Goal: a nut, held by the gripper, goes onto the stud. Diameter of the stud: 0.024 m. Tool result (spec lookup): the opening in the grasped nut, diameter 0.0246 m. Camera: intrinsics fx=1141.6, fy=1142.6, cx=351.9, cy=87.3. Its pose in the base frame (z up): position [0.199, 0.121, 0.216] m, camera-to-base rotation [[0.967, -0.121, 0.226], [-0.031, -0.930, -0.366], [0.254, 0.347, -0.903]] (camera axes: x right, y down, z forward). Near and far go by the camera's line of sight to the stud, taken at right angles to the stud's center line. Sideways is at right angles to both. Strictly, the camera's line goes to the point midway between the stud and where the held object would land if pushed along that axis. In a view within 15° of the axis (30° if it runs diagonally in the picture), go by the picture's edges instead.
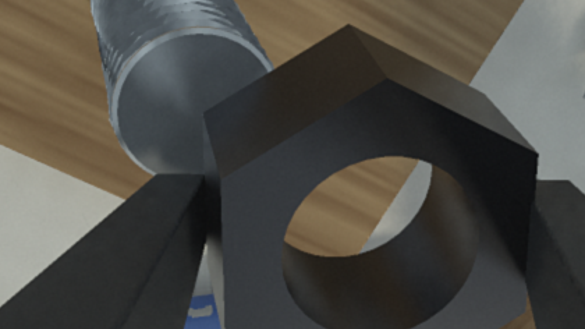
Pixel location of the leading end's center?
(345,177)
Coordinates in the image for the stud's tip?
(198,109)
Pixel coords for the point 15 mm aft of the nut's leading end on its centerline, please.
(371,228)
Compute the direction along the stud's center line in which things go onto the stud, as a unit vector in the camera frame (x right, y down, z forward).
[-0.25, -0.35, 0.90]
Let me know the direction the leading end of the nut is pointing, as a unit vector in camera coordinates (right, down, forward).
[-0.22, -0.36, 0.91]
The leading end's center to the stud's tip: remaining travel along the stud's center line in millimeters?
8.2 mm
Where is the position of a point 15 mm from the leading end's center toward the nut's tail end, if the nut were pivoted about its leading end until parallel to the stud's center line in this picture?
(375,227)
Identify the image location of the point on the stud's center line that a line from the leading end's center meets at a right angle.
(206,132)
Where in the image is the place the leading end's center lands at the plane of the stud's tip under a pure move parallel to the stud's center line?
(331,153)
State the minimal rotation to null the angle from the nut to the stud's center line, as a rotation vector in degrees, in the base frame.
[0, 2, 0]
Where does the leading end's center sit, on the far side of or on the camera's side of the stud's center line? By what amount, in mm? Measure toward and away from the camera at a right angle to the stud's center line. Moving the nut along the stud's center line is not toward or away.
15.1 mm to the far side
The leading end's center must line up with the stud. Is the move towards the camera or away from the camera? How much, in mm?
15.1 mm towards
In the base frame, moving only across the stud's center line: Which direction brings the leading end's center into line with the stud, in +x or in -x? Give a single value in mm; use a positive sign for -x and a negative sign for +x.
+18.4
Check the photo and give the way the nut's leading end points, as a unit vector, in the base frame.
[0.03, 0.01, -1.00]
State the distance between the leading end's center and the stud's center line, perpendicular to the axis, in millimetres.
20.6
